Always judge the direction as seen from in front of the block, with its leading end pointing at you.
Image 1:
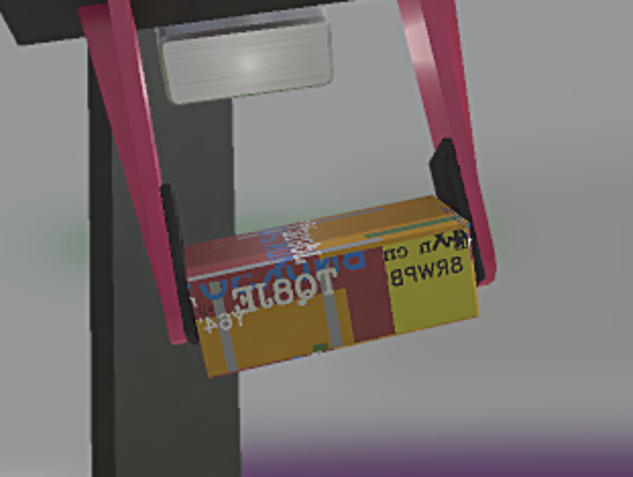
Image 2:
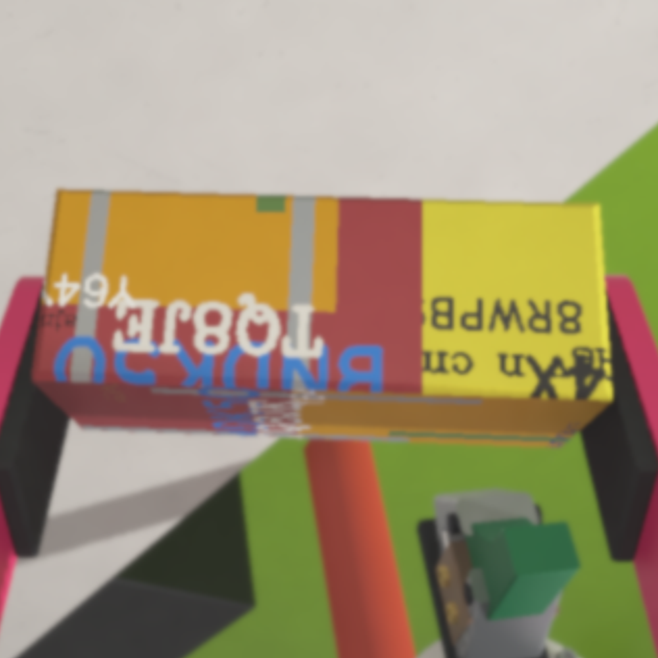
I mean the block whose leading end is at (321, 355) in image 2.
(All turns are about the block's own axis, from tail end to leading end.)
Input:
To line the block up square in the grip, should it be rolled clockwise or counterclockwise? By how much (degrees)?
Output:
Clockwise, 2°

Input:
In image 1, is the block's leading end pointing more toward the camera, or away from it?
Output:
Toward
